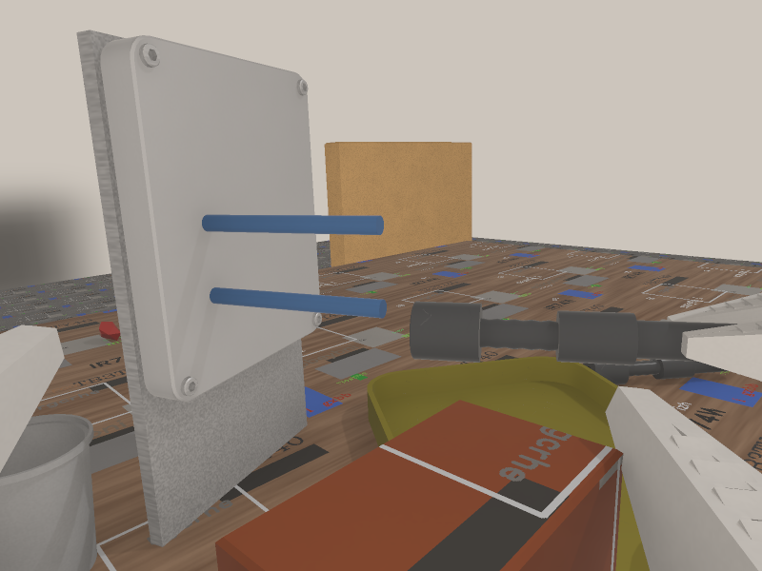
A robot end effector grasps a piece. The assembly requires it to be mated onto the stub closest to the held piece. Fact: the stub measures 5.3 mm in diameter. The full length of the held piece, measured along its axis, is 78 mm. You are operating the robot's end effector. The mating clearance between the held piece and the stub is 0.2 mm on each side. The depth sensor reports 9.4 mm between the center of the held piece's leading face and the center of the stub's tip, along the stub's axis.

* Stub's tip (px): [383, 308]
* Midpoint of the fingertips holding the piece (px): [676, 335]
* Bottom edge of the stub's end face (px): [382, 318]
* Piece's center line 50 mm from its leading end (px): [609, 338]
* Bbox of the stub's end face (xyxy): [379, 299, 386, 318]
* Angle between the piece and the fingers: 0 degrees
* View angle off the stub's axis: 67 degrees
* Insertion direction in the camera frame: [-0.91, -0.06, 0.40]
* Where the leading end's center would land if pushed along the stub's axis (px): [383, 327]
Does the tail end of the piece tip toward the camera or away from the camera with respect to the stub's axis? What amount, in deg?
Away, 10 degrees
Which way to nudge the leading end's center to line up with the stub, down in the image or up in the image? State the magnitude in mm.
Up, 5.1 mm
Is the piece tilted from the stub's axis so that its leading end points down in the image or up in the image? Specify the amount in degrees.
Down, 3 degrees
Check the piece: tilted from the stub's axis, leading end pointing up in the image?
No
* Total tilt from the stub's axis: 10 degrees
